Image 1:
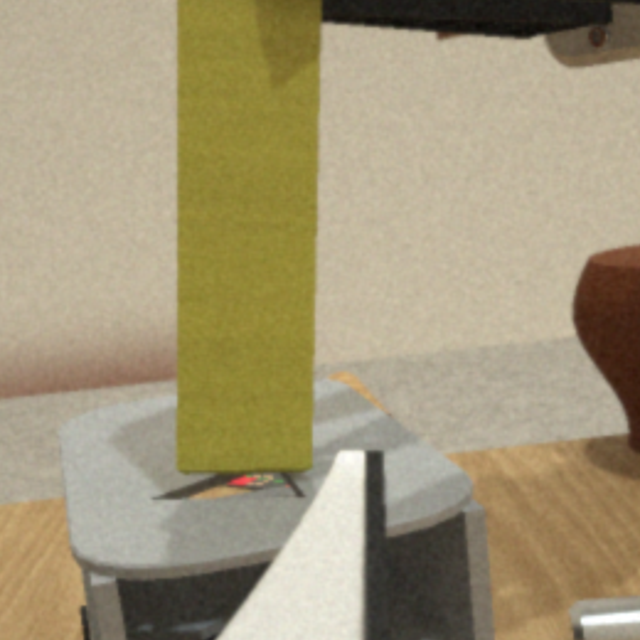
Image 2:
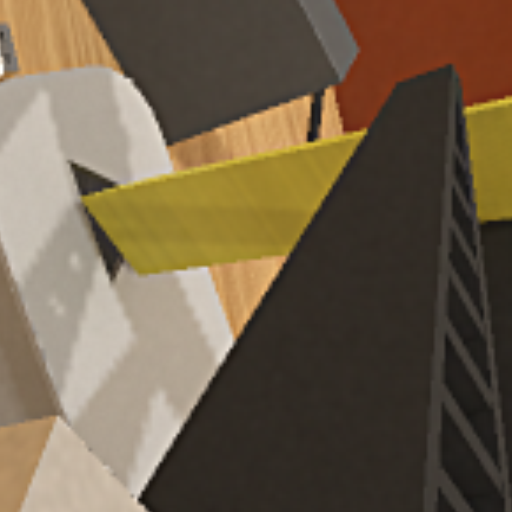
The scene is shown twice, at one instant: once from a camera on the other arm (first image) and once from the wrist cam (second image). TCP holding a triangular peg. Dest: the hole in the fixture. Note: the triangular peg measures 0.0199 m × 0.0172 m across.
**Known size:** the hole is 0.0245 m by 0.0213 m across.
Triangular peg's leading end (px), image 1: [239, 467]
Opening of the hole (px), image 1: [242, 482]
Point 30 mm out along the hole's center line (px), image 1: [215, 284]
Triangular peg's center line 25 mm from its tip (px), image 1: [241, 300]
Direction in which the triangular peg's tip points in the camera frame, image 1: [-0.03, 0.99, 0.16]
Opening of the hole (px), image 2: [111, 214]
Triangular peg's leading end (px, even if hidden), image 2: [121, 217]
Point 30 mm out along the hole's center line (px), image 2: [238, 171]
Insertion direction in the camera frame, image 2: [-0.89, 0.30, 0.33]
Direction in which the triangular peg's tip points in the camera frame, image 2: [-0.86, 0.20, 0.47]
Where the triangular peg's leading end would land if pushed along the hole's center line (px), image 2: [113, 220]
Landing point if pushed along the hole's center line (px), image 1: [241, 480]
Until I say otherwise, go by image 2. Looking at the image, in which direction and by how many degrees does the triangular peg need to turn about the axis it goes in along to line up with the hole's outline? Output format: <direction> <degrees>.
clockwise 29
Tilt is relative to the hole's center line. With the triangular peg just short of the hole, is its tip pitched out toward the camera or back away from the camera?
Back away from the camera
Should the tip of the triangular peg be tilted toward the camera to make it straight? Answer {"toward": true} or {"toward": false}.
{"toward": true}
